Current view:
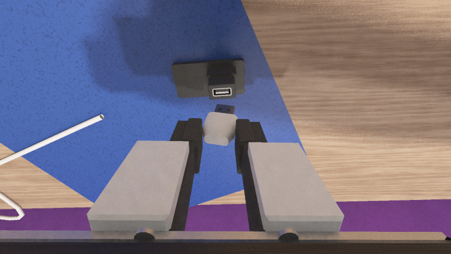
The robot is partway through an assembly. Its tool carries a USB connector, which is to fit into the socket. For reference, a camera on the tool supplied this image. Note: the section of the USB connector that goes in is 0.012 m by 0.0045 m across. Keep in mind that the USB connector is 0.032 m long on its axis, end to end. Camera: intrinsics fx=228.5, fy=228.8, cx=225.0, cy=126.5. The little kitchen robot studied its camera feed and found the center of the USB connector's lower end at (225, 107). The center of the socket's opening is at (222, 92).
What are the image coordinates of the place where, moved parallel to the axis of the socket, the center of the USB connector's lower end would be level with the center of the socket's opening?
(225, 91)
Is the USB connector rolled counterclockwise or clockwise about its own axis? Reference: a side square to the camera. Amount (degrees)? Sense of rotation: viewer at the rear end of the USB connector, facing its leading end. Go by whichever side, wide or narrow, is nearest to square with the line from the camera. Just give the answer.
counterclockwise, 12 degrees
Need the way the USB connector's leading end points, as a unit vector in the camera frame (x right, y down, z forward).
[0.17, -0.63, 0.76]
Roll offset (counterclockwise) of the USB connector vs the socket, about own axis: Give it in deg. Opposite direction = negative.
-5
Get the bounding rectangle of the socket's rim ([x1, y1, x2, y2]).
[213, 88, 230, 95]
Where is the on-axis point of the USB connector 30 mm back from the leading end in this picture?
(217, 137)
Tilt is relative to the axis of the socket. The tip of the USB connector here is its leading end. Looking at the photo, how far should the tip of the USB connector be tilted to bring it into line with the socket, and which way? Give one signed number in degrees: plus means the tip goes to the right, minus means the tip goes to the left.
-10°
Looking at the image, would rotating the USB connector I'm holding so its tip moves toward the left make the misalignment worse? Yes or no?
No
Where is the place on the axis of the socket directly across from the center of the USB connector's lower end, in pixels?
(222, 108)
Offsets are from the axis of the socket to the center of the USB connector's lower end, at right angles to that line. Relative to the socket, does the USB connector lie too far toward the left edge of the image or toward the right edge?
It lies too far toward the right edge.
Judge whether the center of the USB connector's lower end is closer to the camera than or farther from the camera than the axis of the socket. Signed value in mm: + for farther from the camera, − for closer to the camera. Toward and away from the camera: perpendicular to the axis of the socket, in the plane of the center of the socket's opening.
-1
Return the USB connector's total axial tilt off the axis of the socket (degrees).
10 degrees
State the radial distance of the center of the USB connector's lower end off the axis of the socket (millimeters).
3 mm
